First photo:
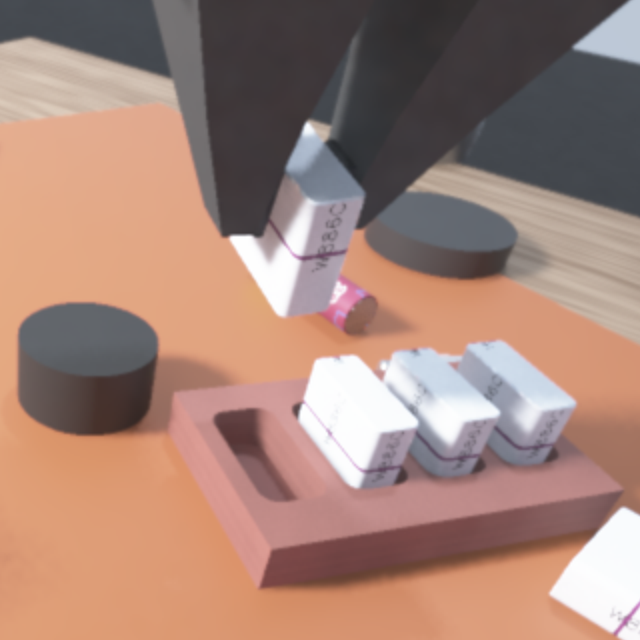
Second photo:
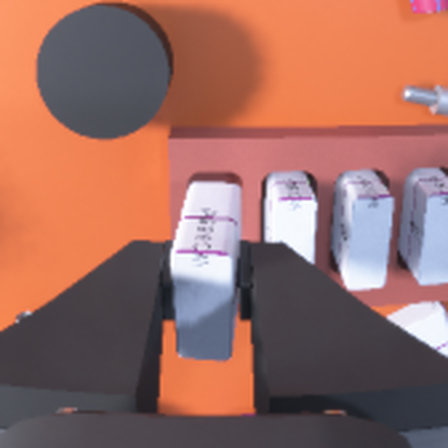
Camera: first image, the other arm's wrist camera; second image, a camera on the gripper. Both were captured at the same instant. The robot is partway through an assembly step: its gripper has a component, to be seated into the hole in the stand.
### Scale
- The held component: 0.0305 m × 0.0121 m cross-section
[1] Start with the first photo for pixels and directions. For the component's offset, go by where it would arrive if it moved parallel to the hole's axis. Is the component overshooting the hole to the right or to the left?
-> left

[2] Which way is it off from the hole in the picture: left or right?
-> Left

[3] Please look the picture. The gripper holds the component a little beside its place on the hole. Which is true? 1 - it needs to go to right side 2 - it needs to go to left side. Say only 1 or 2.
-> 1

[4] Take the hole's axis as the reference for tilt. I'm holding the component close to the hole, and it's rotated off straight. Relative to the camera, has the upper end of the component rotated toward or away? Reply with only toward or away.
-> toward

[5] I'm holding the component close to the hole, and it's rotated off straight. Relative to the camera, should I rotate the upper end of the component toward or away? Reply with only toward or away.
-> away

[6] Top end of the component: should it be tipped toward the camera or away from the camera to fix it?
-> away

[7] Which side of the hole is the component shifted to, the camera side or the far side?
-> The far side, 12.8 mm.

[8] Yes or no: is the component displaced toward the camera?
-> No

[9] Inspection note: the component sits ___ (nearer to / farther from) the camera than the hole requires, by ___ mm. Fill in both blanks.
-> Farther from, 12.8 mm
